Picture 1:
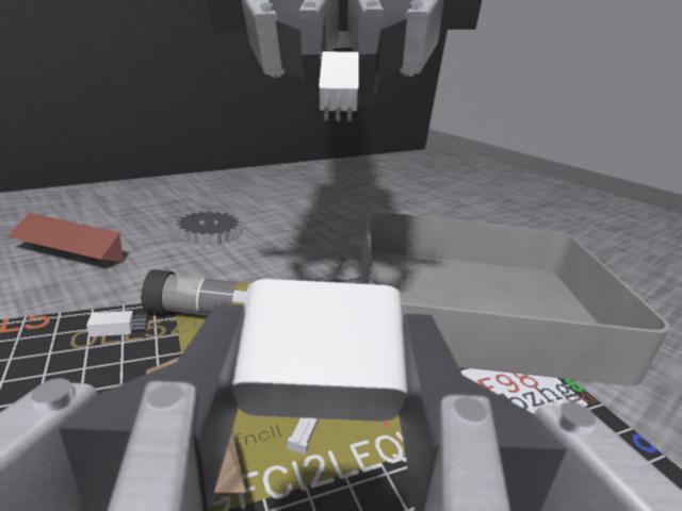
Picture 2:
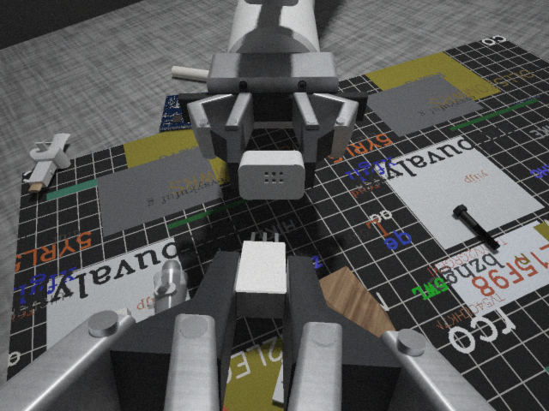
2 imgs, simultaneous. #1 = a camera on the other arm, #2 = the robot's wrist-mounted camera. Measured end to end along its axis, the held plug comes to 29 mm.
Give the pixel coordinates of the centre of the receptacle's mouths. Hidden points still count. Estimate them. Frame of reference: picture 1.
(320, 298)
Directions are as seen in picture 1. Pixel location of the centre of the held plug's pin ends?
(337, 113)
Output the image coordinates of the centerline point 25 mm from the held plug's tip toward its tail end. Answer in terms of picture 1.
(340, 70)
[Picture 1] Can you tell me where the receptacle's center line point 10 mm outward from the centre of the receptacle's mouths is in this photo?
(322, 261)
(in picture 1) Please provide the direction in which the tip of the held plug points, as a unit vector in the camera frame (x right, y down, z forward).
[-0.02, 0.78, -0.62]
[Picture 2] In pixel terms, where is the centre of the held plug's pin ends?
(264, 239)
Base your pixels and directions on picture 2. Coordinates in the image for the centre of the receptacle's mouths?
(273, 177)
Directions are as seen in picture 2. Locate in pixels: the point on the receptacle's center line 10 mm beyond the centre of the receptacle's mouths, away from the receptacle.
(273, 185)
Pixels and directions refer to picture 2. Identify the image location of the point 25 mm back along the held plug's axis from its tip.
(261, 293)
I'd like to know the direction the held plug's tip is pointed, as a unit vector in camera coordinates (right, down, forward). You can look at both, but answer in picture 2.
[0.01, -0.44, 0.90]
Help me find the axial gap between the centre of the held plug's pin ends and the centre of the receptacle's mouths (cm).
6.23 cm
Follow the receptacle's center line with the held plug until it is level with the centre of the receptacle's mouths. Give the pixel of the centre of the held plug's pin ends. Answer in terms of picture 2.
(269, 169)
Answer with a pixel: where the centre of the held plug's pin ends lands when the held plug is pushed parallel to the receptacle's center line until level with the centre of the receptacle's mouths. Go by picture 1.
(329, 288)
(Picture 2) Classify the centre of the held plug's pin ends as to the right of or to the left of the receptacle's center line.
Left
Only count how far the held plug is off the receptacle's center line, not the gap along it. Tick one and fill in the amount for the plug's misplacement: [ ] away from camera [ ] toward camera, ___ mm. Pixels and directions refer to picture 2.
Toward camera, 3.9 mm
